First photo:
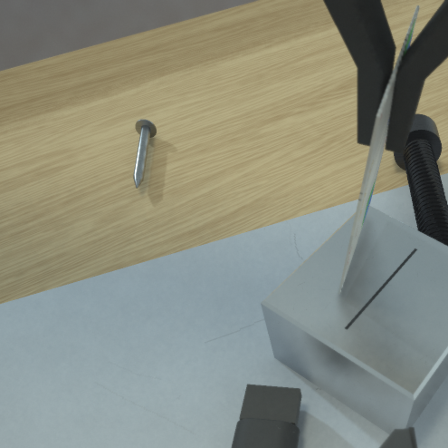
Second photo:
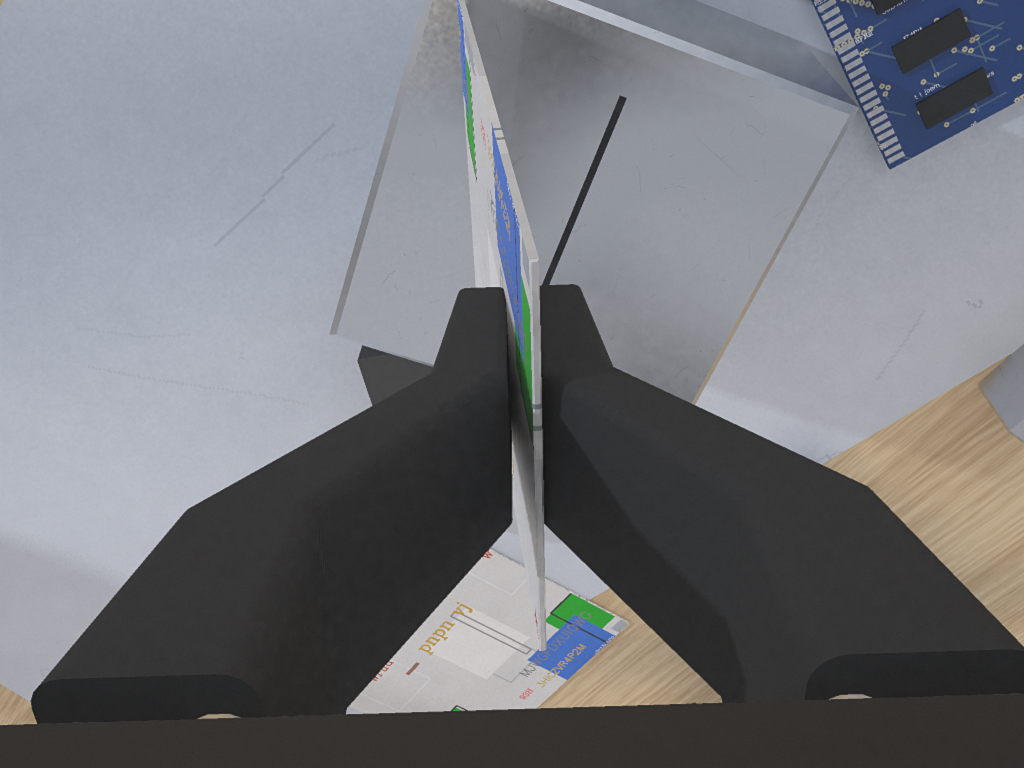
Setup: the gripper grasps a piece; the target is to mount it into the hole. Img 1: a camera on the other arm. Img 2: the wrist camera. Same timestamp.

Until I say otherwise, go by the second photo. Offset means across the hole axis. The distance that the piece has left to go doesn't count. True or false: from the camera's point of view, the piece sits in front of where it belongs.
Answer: True

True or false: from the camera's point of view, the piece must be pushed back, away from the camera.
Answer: True

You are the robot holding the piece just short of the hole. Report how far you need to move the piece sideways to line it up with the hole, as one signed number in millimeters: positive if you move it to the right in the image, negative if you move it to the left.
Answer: +18.2 mm

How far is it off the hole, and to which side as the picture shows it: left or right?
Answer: 18.2 mm to the left

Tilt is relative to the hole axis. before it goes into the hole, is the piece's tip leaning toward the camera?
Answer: yes

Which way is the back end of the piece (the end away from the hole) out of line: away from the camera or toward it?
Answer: Away from the camera

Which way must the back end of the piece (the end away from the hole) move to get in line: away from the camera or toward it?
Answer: Toward it

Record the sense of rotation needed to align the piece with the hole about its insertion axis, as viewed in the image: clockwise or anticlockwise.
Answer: clockwise

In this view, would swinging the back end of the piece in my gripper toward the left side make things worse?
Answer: No

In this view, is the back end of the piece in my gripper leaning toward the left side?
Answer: No

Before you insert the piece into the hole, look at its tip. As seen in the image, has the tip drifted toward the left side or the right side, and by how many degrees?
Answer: The left side, 9 degrees
